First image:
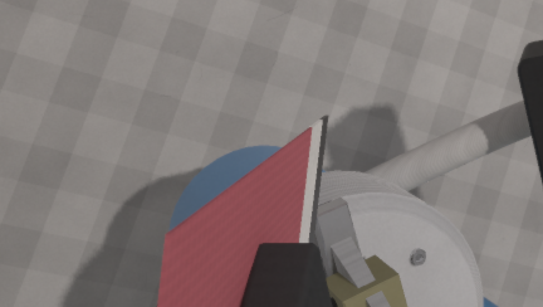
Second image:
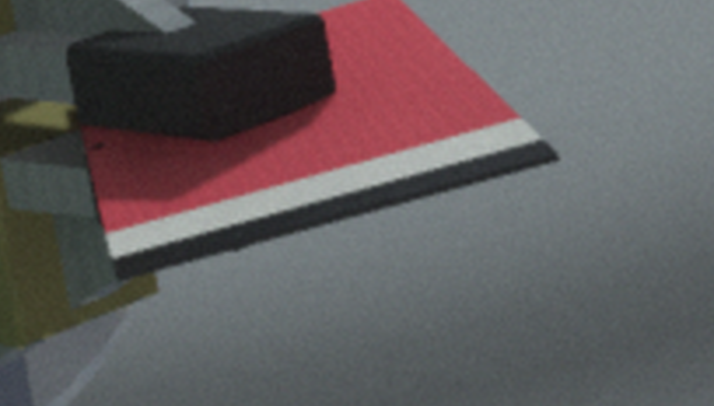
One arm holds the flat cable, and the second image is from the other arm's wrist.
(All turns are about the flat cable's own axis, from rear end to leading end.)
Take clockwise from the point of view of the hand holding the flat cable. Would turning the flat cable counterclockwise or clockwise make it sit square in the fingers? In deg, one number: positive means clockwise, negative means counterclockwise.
-7

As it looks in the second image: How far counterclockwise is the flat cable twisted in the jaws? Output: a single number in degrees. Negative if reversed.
+7

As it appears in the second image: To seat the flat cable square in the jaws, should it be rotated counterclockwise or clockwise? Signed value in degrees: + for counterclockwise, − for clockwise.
-7

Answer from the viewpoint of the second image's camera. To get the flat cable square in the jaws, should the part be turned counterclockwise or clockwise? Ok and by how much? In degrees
7° clockwise
